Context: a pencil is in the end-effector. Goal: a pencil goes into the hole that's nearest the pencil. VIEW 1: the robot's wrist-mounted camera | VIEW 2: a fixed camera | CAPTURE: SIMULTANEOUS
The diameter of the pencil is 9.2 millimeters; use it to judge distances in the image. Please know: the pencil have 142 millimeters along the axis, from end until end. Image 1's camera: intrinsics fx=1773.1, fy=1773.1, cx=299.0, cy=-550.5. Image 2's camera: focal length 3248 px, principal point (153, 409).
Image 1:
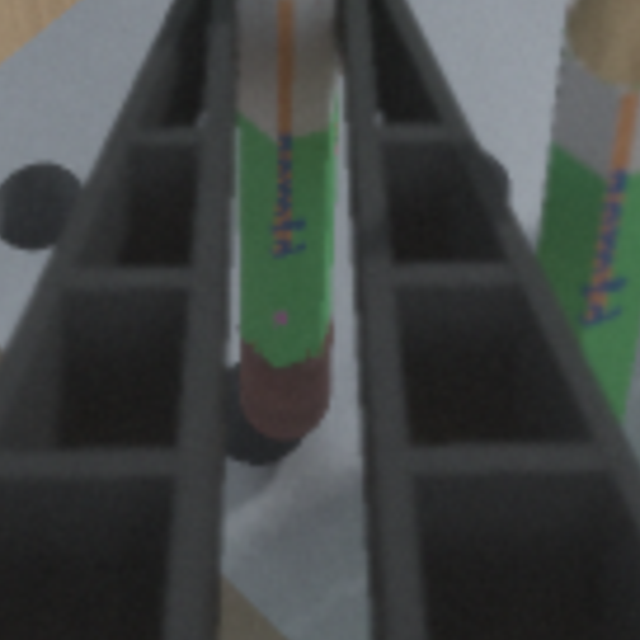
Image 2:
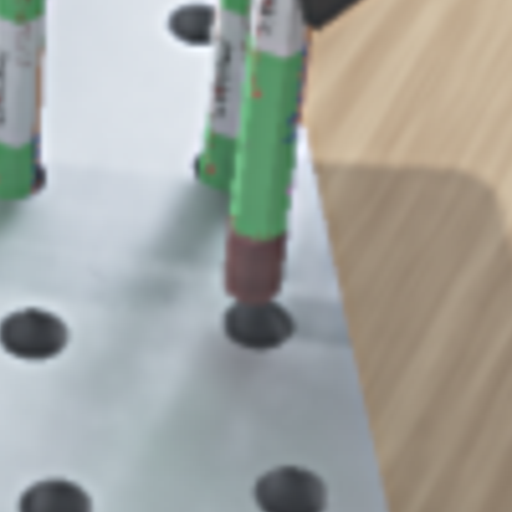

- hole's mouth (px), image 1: (257, 410)
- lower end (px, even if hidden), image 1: (285, 398)
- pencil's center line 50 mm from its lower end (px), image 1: (288, 94)
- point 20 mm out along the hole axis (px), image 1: (254, 301)
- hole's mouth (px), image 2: (257, 323)
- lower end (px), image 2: (251, 288)
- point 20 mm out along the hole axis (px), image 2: (269, 230)
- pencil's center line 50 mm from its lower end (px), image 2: (280, 35)
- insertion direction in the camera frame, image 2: [-0.06, 0.67, 0.74]
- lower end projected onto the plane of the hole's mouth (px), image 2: (249, 309)
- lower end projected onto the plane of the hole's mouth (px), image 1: (285, 423)
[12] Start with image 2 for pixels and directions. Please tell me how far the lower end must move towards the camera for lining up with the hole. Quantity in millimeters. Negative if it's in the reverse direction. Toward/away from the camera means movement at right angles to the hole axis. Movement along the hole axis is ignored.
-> 2.7
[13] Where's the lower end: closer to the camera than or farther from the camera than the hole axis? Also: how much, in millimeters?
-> farther, 2.7 mm
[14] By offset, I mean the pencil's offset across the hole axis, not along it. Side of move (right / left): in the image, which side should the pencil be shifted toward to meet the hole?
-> Right
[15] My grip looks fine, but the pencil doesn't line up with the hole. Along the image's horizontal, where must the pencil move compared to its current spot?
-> To the right of it.
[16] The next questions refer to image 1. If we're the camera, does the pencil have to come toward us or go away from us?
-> away from us
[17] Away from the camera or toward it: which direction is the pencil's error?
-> Toward the camera.
